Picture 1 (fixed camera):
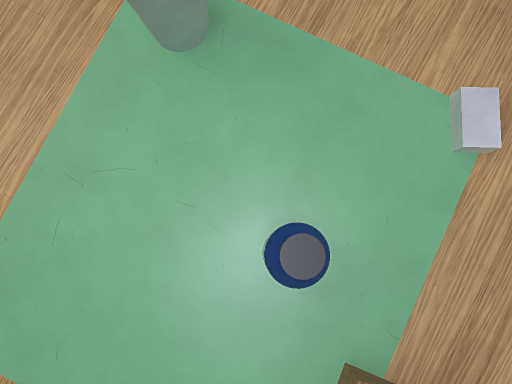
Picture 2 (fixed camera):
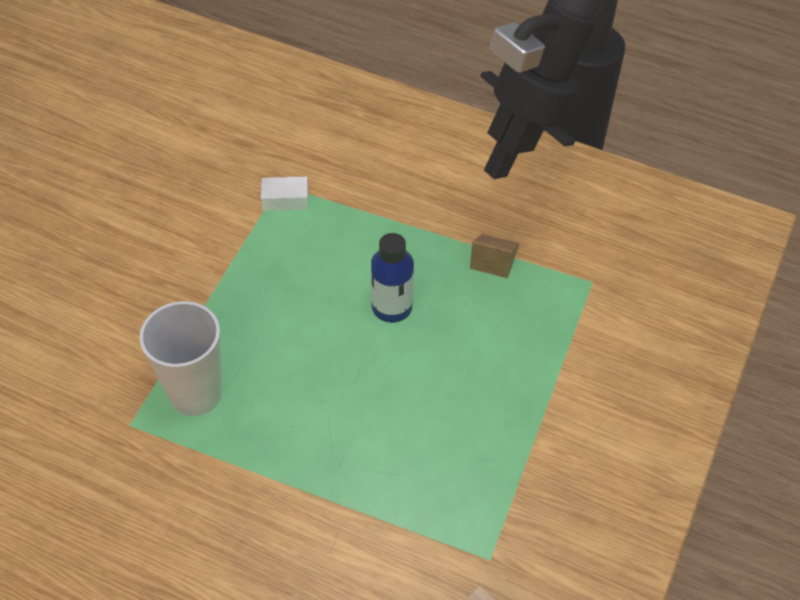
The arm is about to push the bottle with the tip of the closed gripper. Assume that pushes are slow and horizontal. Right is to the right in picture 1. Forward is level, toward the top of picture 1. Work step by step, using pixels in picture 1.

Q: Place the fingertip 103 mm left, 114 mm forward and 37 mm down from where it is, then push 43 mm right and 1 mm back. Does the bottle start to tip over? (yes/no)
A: Center of mass: (293, 254)
Path: (237, 253) to (306, 255)
The push is 102 mm up, and the edge of the base is 23 mm past the center of mass.
Tipping takes table friction over about 0.2, and most tables have more.
Answer: yes
